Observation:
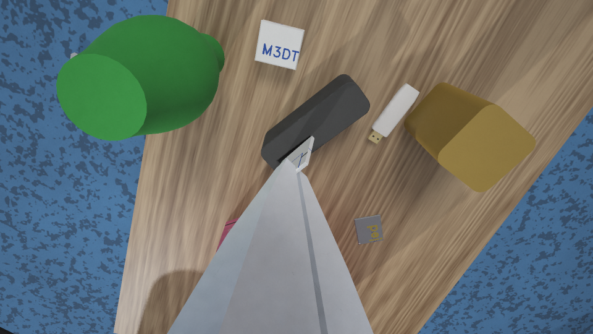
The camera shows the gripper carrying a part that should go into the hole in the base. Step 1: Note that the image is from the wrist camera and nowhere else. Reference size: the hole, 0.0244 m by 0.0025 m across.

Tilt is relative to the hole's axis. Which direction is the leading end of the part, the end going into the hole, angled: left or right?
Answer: right
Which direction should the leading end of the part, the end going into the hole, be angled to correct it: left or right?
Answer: left
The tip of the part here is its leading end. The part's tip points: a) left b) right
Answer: b
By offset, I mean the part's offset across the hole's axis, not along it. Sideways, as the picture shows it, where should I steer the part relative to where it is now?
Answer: Further left
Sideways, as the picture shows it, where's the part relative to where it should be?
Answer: Too far right
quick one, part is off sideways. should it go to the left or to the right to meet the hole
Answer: to the left
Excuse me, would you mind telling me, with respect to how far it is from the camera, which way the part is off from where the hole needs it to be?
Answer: Too near the camera
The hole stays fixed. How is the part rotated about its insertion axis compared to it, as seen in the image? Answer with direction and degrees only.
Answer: counterclockwise 6 degrees
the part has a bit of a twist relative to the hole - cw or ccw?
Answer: ccw
